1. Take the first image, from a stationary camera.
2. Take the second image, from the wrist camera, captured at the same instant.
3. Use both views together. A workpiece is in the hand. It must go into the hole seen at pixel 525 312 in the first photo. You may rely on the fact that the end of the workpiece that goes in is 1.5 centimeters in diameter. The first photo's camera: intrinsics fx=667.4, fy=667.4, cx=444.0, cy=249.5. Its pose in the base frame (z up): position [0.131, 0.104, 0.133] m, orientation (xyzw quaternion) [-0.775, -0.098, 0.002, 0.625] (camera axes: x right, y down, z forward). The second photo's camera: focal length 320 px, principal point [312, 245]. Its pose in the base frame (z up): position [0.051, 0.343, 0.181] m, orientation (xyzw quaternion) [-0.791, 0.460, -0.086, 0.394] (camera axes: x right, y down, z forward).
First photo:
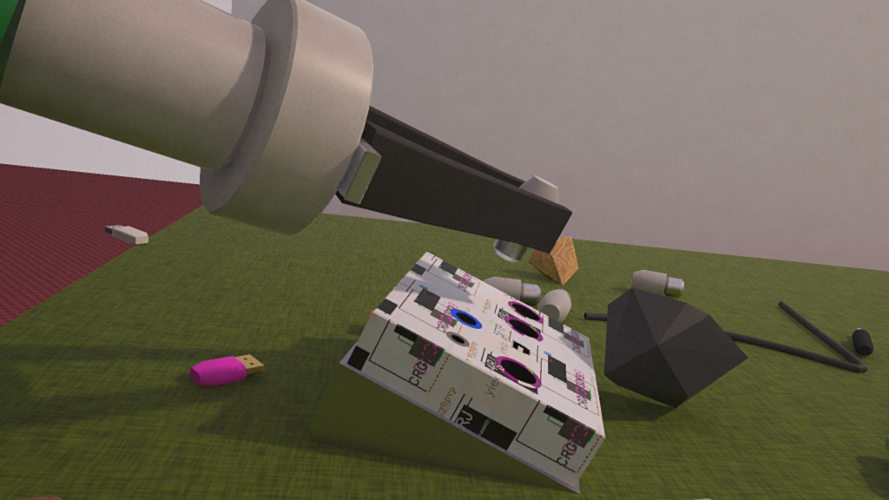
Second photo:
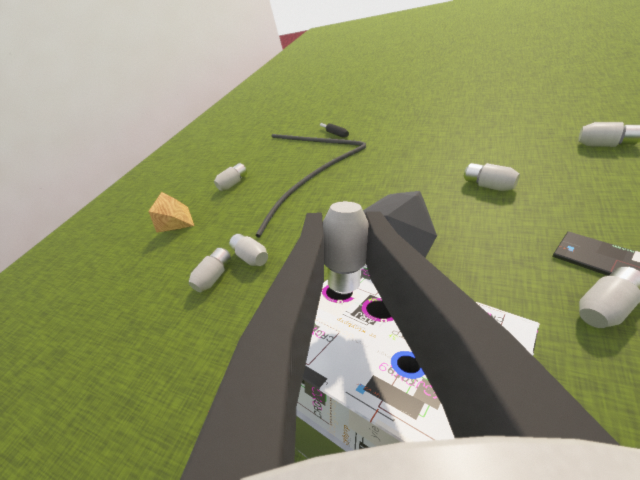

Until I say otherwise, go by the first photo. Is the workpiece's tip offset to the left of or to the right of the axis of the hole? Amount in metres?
Left, 0.0213 m

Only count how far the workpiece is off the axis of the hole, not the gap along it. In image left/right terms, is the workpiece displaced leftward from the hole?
Yes

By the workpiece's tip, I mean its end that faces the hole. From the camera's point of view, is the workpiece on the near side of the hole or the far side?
The near side.

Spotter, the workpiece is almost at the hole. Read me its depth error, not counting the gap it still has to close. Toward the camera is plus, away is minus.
+18.3 mm
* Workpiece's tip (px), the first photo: [505, 256]
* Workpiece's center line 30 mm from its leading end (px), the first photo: [536, 199]
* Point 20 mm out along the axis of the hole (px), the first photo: [545, 277]
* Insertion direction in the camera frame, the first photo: [-0.45, 0.86, 0.25]
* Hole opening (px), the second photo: [339, 292]
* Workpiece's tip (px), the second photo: [343, 286]
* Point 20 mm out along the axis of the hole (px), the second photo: [339, 262]
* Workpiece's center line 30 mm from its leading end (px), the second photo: [345, 227]
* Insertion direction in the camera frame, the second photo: [0.02, 0.89, 0.46]
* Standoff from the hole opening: 0.0237 m
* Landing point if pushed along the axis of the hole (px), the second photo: [342, 326]
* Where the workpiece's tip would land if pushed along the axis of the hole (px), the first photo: [482, 299]

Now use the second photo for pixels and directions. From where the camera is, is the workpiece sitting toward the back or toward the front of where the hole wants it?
front

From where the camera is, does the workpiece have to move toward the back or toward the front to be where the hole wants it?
back
